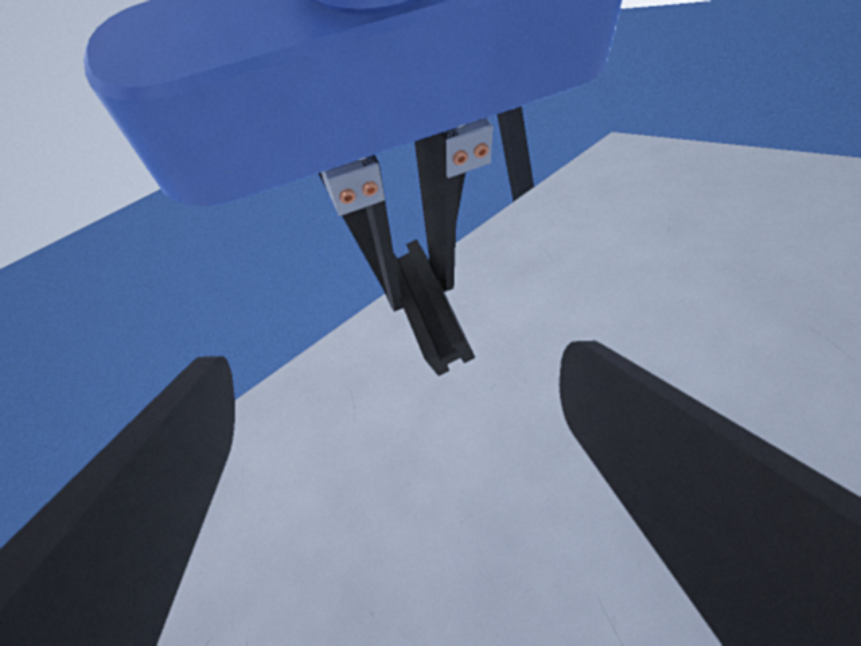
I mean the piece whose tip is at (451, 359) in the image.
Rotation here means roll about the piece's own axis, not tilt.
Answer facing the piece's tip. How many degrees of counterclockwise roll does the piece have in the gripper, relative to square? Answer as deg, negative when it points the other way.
15

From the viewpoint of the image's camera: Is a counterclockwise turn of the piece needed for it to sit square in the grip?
No

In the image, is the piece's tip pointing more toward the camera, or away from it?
Toward
